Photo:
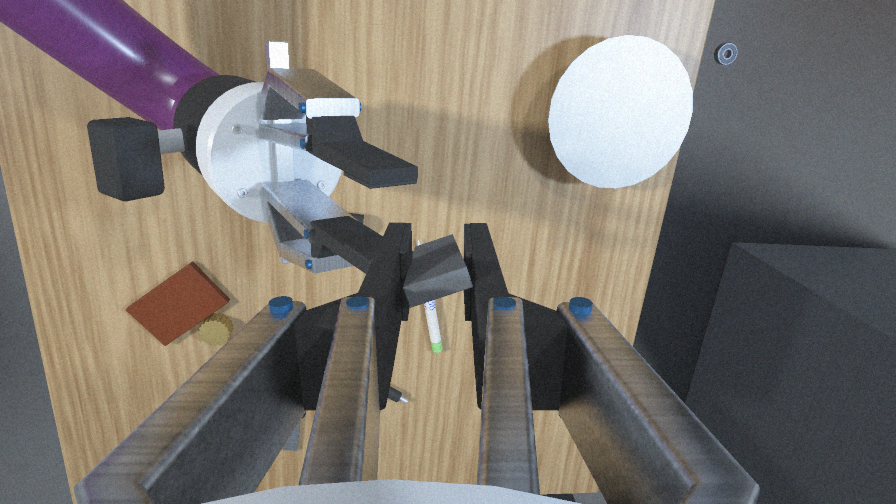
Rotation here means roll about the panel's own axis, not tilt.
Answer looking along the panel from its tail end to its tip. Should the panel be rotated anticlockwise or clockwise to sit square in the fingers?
clockwise

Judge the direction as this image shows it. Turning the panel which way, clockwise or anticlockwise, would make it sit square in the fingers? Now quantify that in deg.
clockwise, 18.5°

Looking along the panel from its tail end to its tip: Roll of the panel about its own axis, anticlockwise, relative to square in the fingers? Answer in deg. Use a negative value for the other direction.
18.5
